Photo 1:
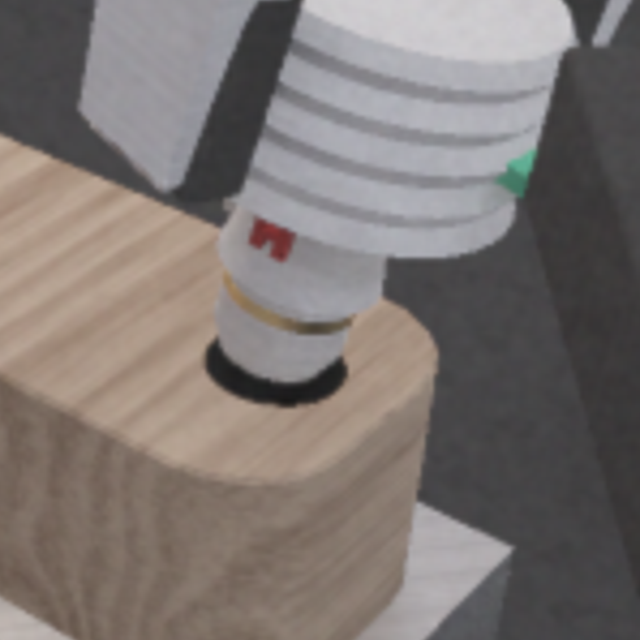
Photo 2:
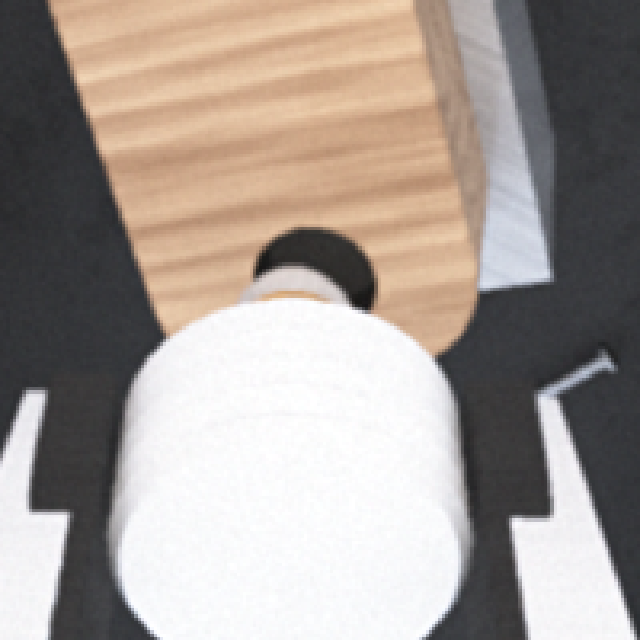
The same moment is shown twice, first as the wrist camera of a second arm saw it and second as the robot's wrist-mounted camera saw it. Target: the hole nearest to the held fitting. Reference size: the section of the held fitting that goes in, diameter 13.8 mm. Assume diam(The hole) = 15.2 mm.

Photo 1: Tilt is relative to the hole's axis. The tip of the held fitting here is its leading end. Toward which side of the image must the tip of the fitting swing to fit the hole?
Right

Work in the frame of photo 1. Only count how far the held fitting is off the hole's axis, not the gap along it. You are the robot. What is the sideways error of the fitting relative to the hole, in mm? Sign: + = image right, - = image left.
-0.6 mm

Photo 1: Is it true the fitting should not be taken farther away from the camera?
No
